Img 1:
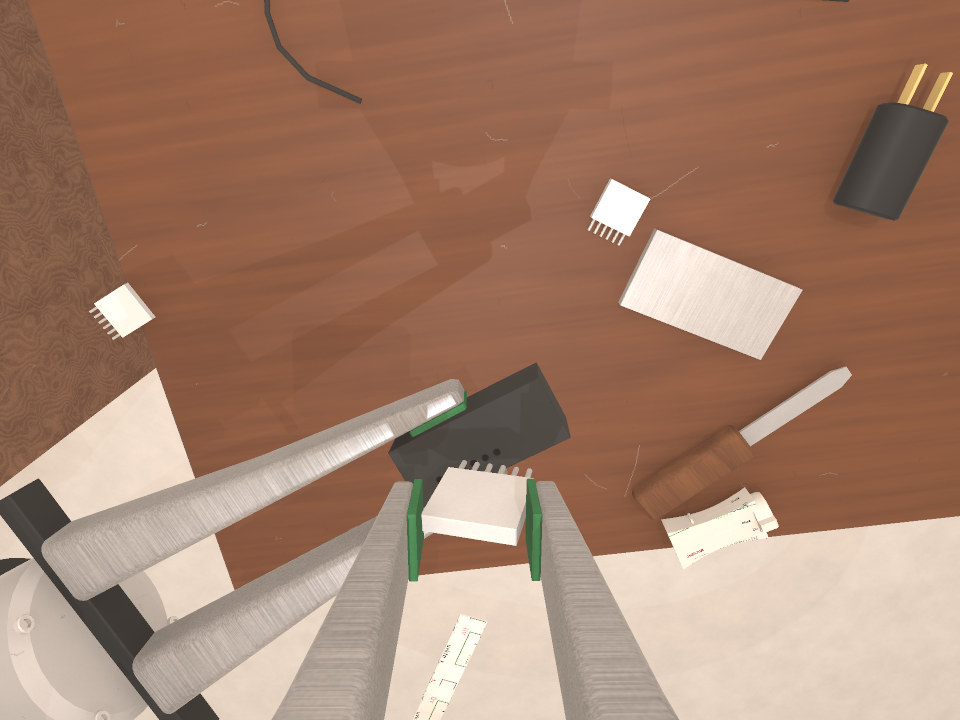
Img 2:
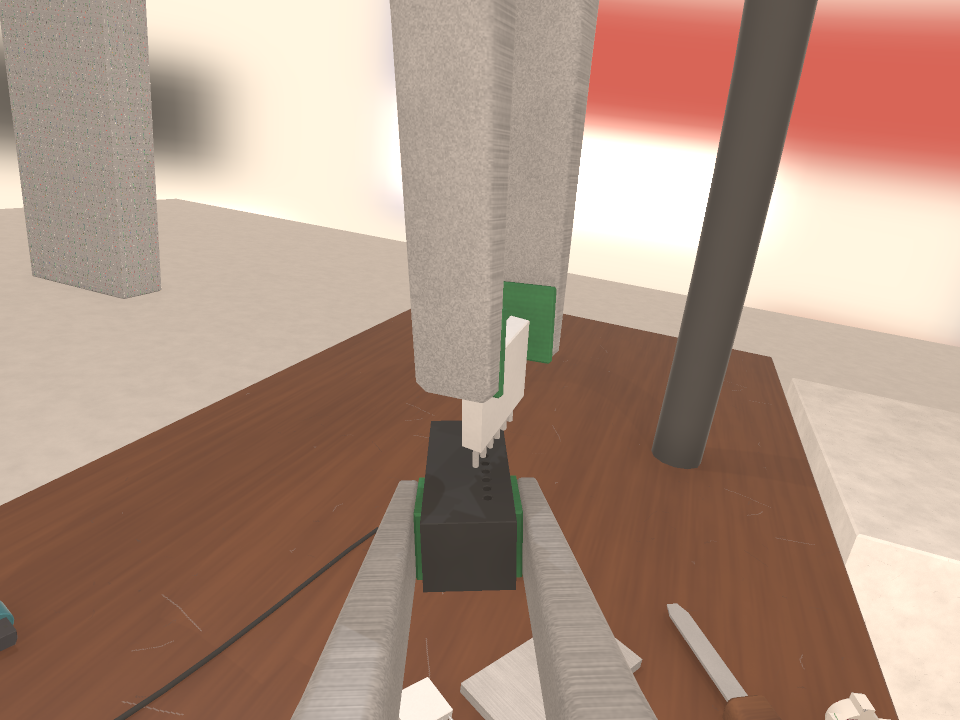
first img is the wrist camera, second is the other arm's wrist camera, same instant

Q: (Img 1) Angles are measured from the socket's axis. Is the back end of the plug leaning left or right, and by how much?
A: Left, 11°
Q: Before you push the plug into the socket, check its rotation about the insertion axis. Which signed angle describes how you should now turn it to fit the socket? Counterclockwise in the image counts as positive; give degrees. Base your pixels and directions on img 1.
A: +29°
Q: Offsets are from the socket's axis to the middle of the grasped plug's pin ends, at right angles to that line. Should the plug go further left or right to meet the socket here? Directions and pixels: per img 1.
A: left
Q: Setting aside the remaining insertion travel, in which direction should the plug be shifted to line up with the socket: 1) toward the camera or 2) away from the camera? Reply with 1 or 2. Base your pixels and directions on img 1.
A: 2
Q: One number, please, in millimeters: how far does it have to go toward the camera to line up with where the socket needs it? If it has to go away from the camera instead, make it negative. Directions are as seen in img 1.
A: -2.9 mm
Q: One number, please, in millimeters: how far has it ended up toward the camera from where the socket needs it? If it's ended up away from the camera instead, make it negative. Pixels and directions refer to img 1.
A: +2.9 mm
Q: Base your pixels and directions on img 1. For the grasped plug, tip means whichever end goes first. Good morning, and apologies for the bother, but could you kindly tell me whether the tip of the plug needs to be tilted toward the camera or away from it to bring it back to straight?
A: Away
